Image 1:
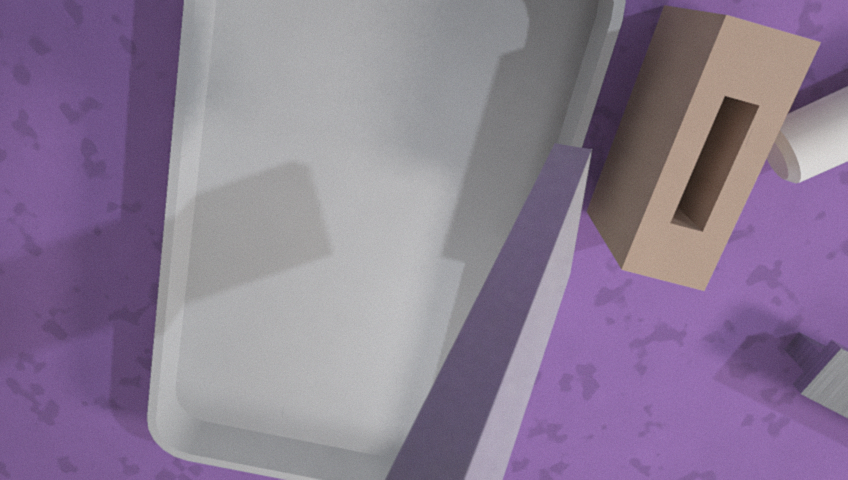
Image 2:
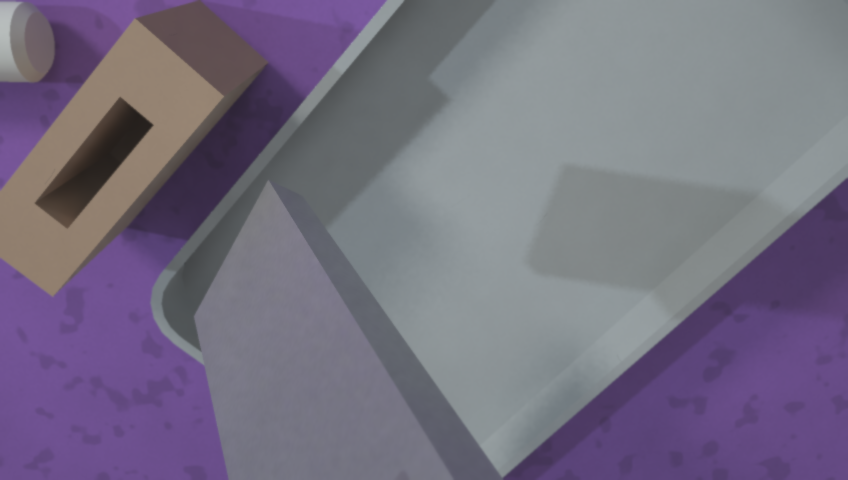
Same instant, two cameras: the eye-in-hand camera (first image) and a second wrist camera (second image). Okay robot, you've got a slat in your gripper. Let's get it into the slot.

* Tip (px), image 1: [563, 211]

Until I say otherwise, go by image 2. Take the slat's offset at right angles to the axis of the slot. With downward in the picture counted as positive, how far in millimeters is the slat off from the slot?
+12 mm
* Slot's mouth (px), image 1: [713, 166]
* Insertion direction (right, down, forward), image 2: [0.02, -0.37, 0.93]
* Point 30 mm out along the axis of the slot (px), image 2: [9, 220]
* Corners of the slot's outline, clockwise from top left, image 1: [724, 95], [759, 105], [702, 231], [669, 223]
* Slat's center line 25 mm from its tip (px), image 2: [274, 319]
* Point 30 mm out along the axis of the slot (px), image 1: [780, 214]
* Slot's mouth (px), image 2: [92, 165]
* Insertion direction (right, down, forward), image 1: [0.02, -0.37, 0.93]
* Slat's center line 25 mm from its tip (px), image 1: [534, 283]
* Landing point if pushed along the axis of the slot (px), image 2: [266, 225]

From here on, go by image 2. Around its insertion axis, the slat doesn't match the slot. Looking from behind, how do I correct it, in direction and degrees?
Clockwise by 11°

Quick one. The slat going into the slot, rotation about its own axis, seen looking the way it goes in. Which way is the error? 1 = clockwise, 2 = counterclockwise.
2
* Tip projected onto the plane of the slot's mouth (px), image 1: [550, 187]
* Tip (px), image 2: [248, 255]
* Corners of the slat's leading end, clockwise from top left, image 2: [268, 179], [302, 195], [228, 328], [193, 315]

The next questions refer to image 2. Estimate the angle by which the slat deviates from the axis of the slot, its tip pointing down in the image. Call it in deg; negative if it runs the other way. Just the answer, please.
0

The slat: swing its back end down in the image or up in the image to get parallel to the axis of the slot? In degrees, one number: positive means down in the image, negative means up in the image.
0
